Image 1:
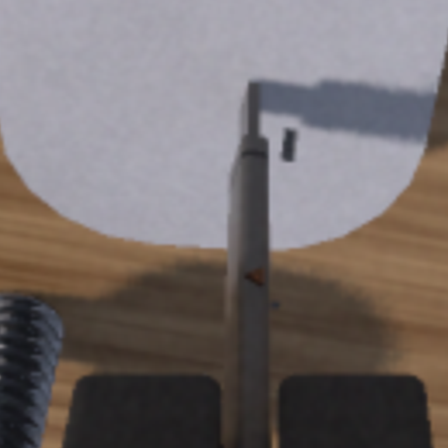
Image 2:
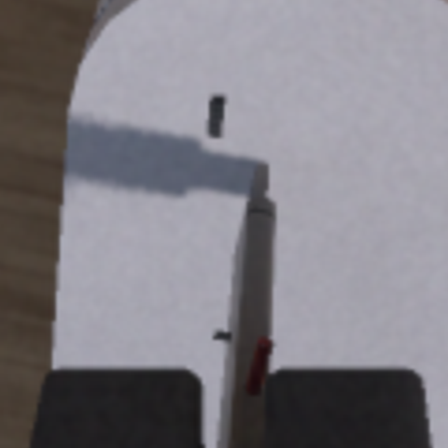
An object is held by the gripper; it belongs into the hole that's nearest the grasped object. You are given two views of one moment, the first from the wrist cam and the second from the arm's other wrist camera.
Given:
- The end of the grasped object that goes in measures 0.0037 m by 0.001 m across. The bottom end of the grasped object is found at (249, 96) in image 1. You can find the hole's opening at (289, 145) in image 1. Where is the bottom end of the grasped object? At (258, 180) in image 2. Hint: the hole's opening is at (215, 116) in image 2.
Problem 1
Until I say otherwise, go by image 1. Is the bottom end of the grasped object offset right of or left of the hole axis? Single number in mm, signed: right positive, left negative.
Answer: -3.7

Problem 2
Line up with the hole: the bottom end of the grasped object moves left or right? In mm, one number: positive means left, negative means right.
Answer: -3.7

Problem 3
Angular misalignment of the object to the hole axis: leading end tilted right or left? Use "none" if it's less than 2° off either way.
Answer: none

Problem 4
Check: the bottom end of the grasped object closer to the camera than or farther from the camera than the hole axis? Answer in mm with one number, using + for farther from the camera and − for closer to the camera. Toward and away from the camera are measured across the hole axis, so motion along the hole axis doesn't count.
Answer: -6.0

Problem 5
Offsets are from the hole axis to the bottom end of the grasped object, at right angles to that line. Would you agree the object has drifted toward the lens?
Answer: Yes

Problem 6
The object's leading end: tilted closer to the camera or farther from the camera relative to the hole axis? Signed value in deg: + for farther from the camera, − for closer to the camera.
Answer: -3

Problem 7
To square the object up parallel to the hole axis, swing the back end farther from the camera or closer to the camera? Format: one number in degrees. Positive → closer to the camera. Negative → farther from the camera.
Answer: 3

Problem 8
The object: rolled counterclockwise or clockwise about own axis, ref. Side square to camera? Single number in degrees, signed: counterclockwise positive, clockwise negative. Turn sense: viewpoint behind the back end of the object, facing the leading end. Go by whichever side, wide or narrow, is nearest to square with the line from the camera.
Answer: -12
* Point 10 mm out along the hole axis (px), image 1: (290, 230)
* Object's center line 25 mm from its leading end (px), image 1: (246, 352)
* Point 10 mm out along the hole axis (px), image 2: (209, 186)
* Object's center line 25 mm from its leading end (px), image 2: (245, 382)
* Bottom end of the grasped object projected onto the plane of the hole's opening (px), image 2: (258, 179)
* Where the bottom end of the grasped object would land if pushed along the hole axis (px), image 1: (249, 94)
